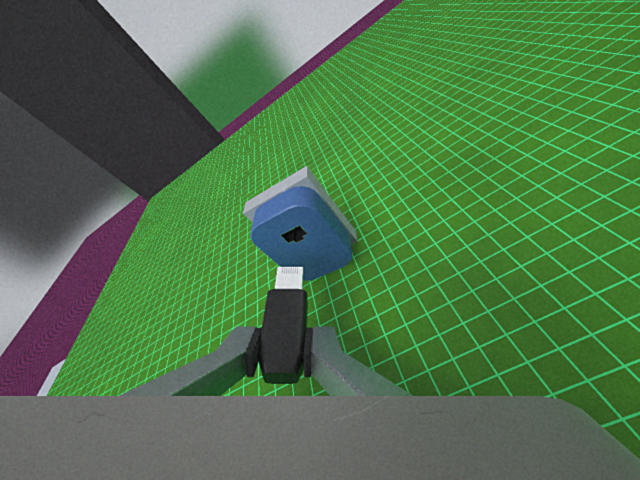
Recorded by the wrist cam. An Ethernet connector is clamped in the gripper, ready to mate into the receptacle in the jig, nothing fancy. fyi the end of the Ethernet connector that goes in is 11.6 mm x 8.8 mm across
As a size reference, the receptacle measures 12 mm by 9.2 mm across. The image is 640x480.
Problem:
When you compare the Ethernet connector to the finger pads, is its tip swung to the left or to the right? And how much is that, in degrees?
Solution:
0°
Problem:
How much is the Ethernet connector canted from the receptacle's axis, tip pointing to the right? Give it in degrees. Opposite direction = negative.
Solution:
3
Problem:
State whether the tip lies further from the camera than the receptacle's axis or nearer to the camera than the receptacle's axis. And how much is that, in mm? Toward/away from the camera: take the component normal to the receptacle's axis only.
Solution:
4.2 mm further
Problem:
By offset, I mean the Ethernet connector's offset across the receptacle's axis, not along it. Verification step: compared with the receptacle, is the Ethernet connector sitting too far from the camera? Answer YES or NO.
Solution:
YES
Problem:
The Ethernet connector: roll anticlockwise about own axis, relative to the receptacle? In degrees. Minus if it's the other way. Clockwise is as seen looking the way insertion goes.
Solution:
-32
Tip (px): (290, 271)
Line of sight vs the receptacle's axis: 43°
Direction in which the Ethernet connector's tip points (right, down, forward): [0.00, -0.69, 0.72]
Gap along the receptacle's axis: 21.0 mm
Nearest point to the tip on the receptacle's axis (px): (293, 265)
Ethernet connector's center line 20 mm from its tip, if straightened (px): (289, 307)
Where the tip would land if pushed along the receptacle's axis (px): (291, 240)
